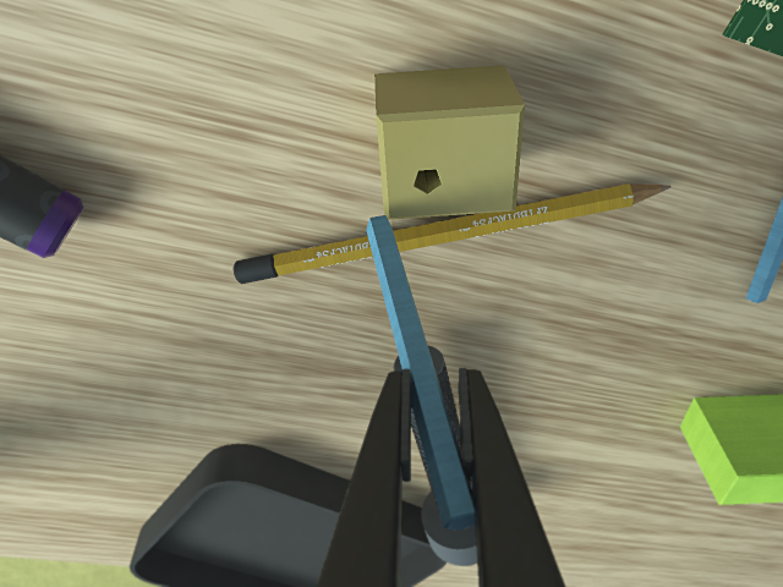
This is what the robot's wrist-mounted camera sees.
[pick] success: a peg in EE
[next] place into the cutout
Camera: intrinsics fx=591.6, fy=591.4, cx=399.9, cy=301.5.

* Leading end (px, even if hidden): (378, 223)
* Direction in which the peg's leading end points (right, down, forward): [-0.21, -0.73, 0.65]
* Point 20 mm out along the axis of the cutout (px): (434, 221)
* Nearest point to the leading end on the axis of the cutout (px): (428, 186)
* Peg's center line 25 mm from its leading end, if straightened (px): (380, 279)
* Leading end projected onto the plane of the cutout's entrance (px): (378, 218)

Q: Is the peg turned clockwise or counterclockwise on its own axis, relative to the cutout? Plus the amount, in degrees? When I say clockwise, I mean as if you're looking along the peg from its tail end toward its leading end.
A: 0°

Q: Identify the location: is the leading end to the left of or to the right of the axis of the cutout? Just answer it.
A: Left

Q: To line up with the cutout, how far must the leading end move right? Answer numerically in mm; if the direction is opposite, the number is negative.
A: 14

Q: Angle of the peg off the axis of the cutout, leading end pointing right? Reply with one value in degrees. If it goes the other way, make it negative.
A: -9

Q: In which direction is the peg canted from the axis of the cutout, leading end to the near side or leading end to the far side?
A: Near side

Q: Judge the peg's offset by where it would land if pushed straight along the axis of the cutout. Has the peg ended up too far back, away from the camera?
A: Yes

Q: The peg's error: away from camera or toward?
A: Away from the camera.
